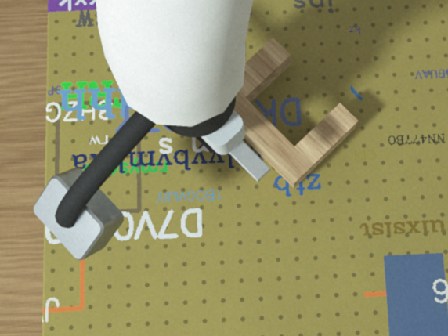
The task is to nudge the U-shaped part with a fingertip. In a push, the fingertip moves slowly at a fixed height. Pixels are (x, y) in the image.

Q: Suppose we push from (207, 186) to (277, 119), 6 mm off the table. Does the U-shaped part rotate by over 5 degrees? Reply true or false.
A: false
